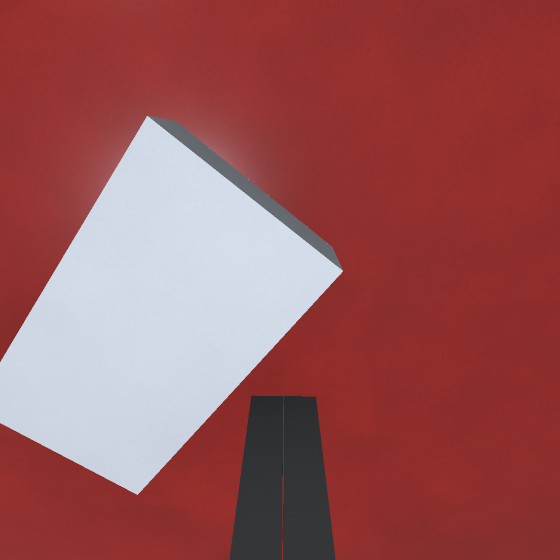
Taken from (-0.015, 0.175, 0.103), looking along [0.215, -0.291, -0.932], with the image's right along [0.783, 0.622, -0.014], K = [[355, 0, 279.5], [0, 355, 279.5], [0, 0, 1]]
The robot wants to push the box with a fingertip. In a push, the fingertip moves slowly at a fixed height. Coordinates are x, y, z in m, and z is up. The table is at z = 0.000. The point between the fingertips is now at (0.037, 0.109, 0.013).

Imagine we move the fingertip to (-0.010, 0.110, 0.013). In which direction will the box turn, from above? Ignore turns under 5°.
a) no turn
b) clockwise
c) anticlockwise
a

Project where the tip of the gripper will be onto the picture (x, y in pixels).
(160, 339)

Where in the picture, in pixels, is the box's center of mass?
(155, 326)
